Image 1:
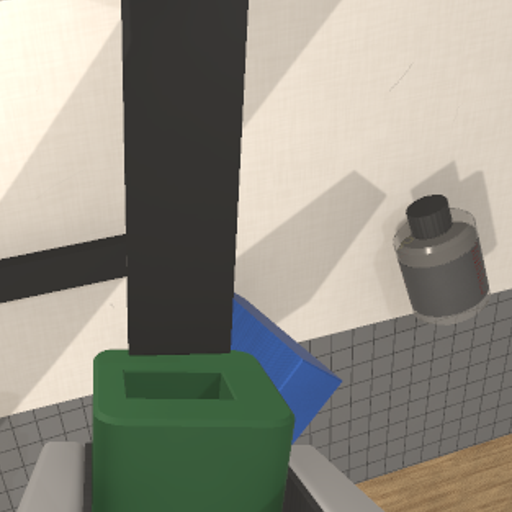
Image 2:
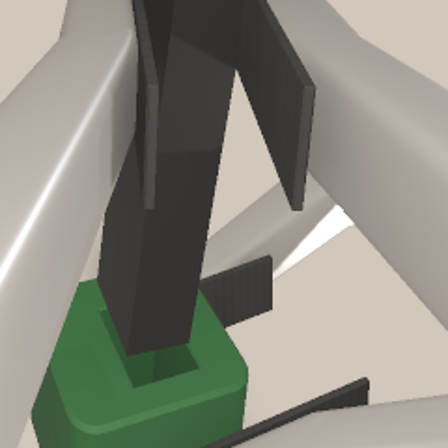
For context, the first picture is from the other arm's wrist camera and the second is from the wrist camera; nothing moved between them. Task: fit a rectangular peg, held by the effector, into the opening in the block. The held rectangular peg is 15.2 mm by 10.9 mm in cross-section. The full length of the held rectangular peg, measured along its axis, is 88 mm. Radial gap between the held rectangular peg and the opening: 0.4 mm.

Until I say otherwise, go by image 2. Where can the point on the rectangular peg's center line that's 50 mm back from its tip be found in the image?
(176, 56)
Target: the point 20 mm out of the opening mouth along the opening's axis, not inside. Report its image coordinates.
(153, 242)
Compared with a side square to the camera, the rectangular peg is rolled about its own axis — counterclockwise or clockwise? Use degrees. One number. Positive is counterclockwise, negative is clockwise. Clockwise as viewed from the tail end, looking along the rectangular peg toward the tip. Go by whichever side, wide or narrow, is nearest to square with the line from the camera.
28.1
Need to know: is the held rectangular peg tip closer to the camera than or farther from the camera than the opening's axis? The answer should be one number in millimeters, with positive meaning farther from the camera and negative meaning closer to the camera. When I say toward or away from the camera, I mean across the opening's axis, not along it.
-1
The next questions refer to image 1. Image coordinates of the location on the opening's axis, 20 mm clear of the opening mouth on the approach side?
(185, 256)
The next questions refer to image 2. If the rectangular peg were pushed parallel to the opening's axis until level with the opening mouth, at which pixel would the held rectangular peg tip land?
(139, 340)
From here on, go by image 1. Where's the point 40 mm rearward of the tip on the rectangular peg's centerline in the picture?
(180, 56)
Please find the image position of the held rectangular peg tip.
(176, 342)
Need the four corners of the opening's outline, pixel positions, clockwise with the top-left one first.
(124, 370), (221, 371), (235, 398), (128, 397)
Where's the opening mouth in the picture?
(177, 383)
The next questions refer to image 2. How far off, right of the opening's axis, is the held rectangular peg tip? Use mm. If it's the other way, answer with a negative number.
-1
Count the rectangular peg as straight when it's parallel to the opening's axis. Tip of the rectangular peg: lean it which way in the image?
Right
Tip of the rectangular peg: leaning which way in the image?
Left
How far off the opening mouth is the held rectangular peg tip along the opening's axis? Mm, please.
6 mm
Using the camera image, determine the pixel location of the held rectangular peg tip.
(140, 312)
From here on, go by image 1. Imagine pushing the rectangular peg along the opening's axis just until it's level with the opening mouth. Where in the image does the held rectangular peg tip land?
(174, 379)
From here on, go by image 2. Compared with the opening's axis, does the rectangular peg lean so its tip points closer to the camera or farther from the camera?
Farther
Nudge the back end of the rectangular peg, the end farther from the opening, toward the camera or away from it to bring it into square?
Away from it
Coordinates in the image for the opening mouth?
(147, 337)
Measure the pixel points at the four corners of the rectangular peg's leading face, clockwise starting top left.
(96, 282), (153, 272), (188, 344), (126, 358)
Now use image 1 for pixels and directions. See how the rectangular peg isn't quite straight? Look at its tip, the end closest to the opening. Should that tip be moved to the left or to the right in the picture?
Left
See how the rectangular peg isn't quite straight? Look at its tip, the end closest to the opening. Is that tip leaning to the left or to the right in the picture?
Right
